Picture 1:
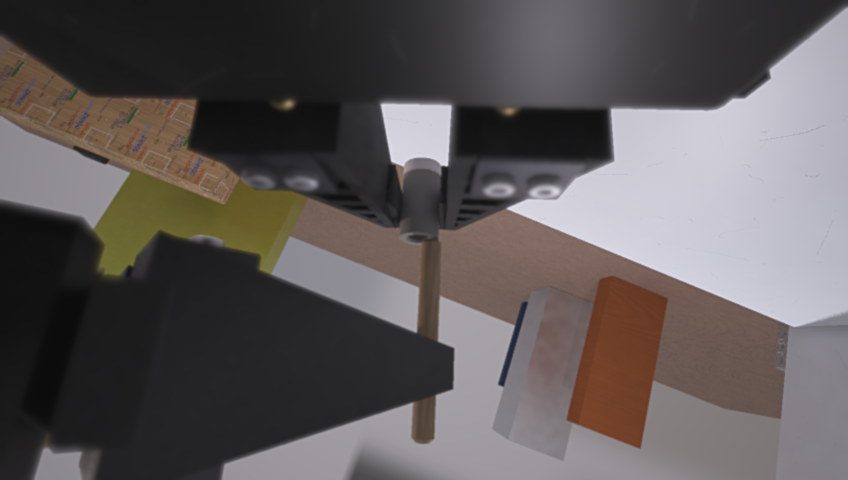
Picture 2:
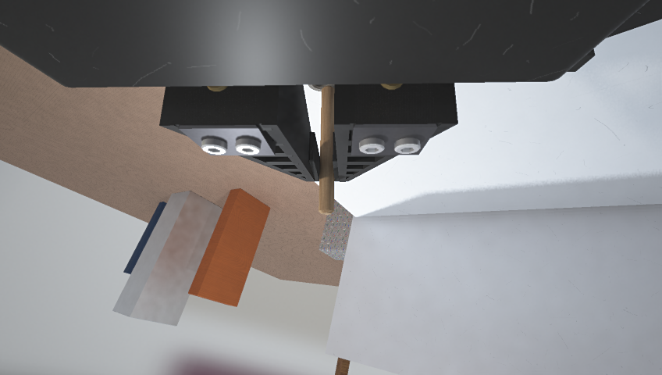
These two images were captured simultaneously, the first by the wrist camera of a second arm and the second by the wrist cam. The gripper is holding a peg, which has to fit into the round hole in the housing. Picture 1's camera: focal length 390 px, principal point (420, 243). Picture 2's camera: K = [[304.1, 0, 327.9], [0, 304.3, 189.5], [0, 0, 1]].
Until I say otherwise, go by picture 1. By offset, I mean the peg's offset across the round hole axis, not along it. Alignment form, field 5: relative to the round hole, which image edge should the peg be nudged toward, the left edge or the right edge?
Left edge

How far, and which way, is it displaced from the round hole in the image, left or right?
4.7 mm right
